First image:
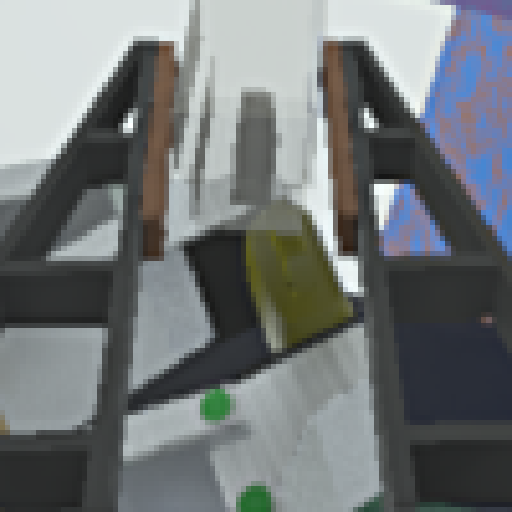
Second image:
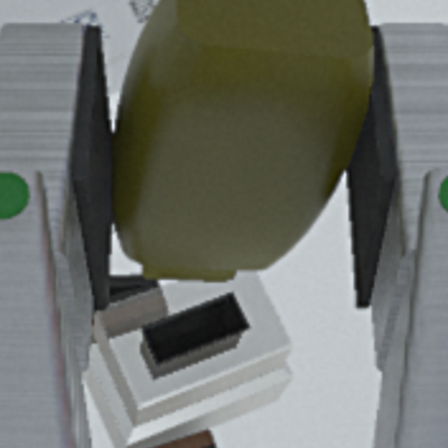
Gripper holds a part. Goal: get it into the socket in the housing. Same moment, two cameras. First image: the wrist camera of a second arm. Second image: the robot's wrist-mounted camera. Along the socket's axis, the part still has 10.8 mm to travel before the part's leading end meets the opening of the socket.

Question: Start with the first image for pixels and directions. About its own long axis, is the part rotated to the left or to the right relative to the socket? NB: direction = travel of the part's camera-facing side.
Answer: right
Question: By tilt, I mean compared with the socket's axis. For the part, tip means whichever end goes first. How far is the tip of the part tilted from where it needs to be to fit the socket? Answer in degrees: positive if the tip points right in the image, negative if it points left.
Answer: -8°
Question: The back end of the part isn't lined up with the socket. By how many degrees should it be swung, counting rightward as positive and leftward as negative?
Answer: -8°
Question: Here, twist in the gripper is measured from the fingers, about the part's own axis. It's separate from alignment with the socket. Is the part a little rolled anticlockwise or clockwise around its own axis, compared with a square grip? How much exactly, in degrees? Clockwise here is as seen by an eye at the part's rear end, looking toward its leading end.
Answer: anticlockwise, 4 degrees
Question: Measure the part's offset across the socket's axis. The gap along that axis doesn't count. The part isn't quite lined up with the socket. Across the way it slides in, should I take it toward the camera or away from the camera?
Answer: away
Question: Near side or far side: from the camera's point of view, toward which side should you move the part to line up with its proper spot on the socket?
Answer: Far side
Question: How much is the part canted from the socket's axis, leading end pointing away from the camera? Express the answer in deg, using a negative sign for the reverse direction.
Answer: -7
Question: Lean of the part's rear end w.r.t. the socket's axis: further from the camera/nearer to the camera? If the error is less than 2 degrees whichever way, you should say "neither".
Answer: further
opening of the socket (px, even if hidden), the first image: (255, 168)
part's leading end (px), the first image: (285, 228)
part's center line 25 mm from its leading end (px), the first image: (307, 318)
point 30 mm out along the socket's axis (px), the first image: (258, 307)
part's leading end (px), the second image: (184, 270)
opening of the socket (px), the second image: (195, 328)
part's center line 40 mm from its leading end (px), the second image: (264, 39)
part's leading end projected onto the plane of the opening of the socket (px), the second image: (175, 302)
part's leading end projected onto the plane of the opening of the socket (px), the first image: (285, 175)
